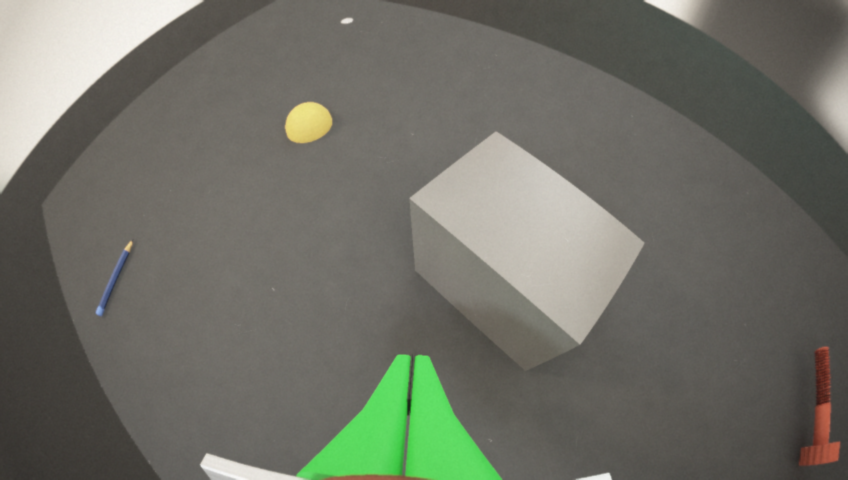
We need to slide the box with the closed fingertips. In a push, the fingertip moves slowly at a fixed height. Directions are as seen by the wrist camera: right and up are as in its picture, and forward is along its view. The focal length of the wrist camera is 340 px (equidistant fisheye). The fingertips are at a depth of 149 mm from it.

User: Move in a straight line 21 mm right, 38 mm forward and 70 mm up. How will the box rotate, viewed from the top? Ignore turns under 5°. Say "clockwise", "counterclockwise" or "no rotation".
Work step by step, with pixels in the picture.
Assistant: The push goes from (413, 362) to (453, 215).
In the picture, it goes mostly up.
The center of mass is at (515, 259). Projected to the push's height, it's at (525, 241).
The push's line passes left of the center of mass.
Pushing up, left of the center of mass, turns it clockwise.
Answer: clockwise

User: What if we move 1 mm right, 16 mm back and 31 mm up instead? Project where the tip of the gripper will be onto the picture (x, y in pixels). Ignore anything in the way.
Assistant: (415, 303)

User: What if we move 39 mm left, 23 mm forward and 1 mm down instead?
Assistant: (341, 346)

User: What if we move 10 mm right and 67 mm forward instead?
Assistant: (431, 326)

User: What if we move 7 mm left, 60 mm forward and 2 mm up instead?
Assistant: (404, 325)
